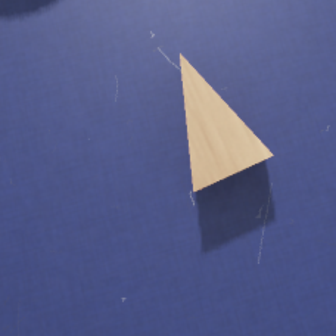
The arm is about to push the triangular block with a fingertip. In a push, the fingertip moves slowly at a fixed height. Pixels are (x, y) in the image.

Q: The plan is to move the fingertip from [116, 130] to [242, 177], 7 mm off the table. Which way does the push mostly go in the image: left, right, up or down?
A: right

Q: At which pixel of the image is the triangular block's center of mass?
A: [214, 135]

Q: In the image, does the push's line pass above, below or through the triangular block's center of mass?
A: Below it

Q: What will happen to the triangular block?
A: It slides, and turns counterclockwise by about 50° (seen from above).
